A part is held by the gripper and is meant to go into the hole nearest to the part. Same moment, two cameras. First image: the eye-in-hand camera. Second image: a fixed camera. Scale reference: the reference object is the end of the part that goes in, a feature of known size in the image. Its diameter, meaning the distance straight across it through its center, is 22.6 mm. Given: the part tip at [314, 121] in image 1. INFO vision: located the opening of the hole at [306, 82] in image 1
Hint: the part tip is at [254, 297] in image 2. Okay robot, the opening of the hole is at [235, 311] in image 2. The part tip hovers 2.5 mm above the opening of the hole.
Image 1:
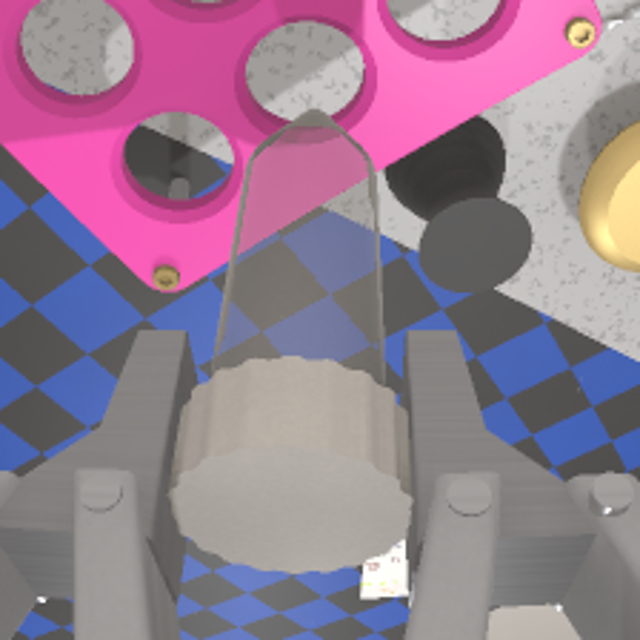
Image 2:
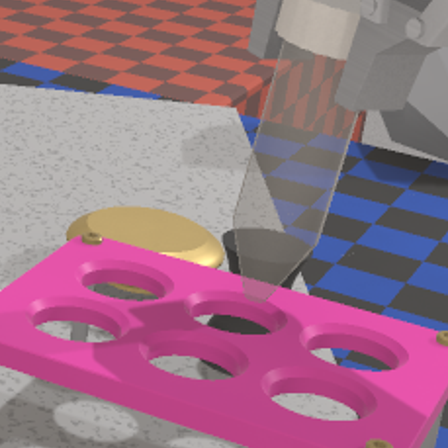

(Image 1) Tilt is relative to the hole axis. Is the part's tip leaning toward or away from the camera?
It's leaning toward the camera.
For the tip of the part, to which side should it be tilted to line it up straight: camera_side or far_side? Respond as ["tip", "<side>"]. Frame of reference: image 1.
["tip", "far_side"]
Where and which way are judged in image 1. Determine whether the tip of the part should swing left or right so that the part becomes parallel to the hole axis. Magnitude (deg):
left, 5°
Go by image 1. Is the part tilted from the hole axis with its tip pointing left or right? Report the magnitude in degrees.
right, 5°
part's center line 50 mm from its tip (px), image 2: [306, 125]
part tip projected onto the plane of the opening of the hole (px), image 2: [253, 306]
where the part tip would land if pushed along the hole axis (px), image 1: [314, 115]
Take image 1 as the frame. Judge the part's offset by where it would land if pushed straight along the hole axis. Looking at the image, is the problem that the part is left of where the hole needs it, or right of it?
It's right of it.
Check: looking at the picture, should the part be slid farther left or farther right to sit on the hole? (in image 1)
Farther left
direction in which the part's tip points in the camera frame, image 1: [0.00, -0.72, 0.69]
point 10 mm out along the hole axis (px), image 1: [308, 105]
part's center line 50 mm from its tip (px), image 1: [302, 303]
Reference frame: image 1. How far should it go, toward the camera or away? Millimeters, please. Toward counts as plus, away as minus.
+7.3 mm
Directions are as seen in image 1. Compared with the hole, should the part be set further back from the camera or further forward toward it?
Further forward
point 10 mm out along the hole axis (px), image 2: [240, 277]
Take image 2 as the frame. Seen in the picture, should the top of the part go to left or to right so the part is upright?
left
